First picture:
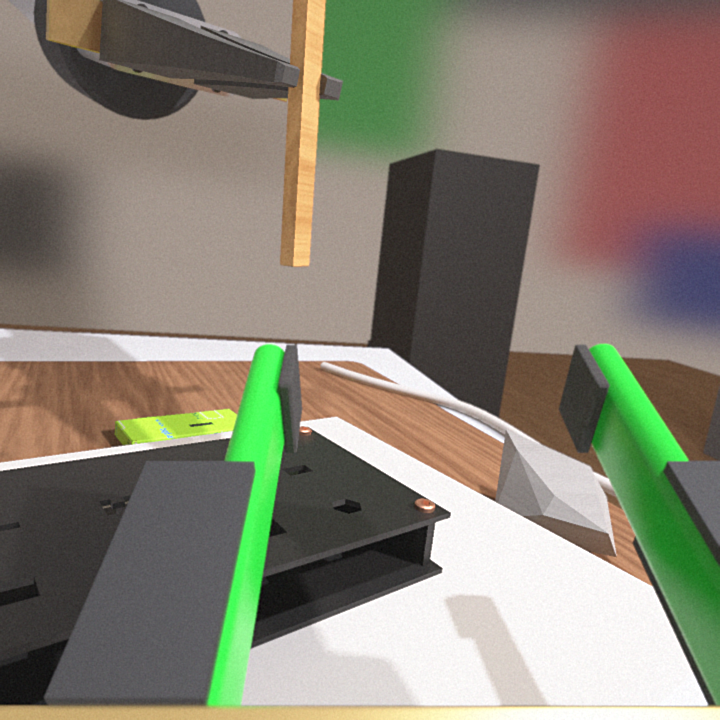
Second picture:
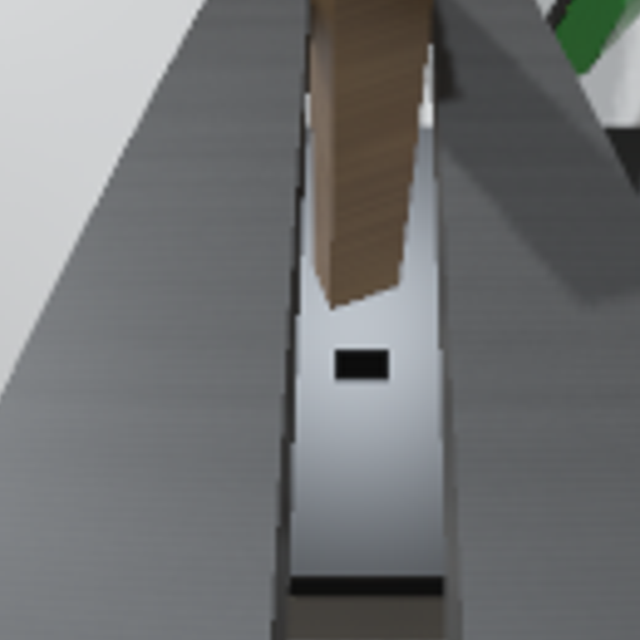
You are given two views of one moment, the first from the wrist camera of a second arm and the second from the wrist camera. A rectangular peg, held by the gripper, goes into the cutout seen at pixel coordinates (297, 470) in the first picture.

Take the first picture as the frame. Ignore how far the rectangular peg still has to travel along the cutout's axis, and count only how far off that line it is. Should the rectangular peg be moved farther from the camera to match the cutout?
No
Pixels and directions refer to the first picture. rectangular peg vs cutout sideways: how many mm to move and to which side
6.2 mm, right
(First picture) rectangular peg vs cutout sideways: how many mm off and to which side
6.2 mm, left
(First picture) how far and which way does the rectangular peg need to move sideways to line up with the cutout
6.2 mm right
